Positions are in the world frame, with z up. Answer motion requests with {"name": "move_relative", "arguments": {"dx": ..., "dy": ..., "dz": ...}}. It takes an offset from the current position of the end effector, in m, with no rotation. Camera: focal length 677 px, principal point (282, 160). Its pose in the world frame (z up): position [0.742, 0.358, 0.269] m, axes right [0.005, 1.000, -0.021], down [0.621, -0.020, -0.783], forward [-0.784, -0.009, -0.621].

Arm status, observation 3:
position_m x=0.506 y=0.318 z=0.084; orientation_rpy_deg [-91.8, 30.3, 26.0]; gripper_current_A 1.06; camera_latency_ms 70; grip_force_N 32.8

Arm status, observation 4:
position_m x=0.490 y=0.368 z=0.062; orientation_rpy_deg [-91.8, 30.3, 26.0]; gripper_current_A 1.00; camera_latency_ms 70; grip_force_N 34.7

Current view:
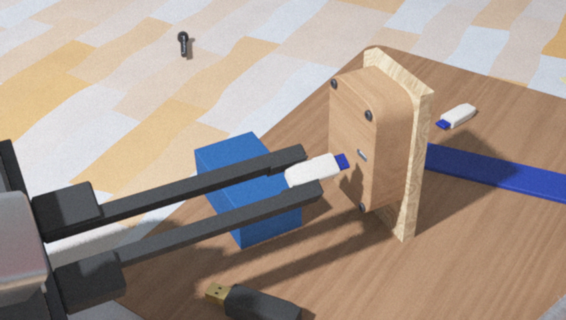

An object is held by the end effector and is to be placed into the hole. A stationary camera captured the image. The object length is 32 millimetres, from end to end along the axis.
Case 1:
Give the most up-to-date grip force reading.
34.7 N

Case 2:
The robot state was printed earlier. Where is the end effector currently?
x=0.490 y=0.368 z=0.062

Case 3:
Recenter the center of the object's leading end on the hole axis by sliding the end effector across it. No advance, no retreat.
{"name": "move_relative", "arguments": {"dx": -0.001, "dy": 0.000, "dz": -0.001}}
